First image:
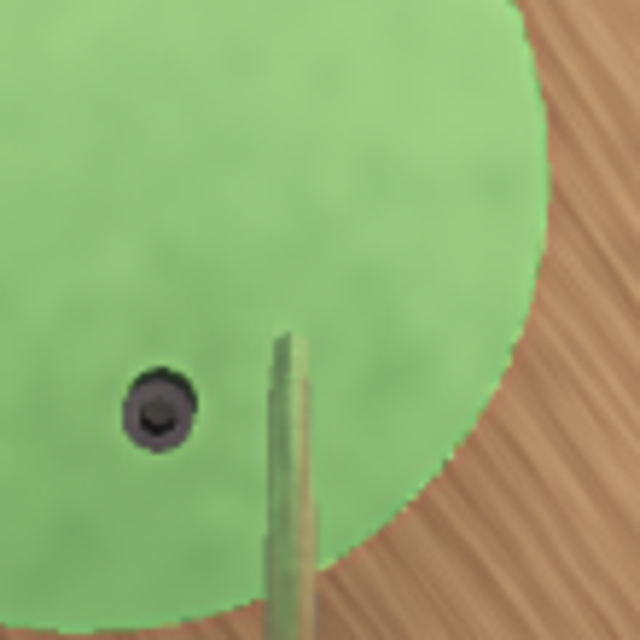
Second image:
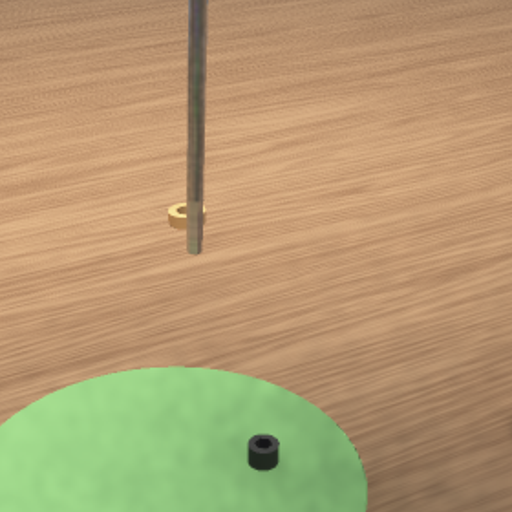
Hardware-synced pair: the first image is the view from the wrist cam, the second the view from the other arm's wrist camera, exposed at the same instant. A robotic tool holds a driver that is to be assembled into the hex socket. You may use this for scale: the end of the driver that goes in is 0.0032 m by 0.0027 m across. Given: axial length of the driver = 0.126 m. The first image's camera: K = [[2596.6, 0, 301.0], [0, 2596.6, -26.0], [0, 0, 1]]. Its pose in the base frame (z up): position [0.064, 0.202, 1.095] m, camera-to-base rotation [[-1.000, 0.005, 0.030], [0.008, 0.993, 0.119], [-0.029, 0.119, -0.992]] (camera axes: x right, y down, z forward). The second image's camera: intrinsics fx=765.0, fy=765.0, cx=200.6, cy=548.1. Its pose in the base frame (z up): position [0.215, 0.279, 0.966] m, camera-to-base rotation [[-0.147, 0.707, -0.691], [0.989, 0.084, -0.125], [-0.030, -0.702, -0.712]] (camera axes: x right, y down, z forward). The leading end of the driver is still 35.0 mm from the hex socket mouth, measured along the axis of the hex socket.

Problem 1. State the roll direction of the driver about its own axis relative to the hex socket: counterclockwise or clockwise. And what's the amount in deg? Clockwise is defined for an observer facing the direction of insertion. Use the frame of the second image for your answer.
Unclear from this view: probably between 31° clockwise and 9° counterclockwise. I'd look again from closer, or from another side.

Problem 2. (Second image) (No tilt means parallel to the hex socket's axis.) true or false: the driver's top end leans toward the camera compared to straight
false

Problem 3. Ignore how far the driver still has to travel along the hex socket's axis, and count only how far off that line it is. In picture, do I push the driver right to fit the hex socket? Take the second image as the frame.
Yes

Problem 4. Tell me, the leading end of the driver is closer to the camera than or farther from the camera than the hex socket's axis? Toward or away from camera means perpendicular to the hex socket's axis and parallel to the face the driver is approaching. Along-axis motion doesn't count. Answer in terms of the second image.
Farther

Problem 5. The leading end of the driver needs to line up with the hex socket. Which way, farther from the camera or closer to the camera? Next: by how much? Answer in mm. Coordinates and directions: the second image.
Closer, 15.2 mm

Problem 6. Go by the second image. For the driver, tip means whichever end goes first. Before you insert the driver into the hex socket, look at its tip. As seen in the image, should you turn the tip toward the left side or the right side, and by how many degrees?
The right side, 3 degrees

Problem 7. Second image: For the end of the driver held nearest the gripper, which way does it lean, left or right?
right

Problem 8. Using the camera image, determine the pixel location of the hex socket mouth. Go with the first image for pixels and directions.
[157, 417]

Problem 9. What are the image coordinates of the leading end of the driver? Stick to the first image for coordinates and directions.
[290, 349]

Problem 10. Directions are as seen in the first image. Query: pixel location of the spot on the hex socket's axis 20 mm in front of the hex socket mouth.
[137, 486]

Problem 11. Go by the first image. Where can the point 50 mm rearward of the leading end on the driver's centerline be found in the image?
[291, 616]

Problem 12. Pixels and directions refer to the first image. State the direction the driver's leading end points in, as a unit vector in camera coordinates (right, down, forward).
[-0.01, -0.17, 0.99]

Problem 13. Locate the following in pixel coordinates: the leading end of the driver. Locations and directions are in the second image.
[194, 252]

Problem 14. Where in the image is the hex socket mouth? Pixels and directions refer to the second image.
[263, 443]

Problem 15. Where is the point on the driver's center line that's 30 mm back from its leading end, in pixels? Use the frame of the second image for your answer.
[196, 75]

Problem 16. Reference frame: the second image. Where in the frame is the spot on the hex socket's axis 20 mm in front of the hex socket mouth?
[266, 361]

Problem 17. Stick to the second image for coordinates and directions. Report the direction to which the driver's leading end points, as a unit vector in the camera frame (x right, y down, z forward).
[-0.02, 0.72, 0.69]

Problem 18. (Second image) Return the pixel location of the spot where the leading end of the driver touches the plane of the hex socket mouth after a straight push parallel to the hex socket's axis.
[199, 402]

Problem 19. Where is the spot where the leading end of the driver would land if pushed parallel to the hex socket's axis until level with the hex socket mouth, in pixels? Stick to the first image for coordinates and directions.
[303, 247]

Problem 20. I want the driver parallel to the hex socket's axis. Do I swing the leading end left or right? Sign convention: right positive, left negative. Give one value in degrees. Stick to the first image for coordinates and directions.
3
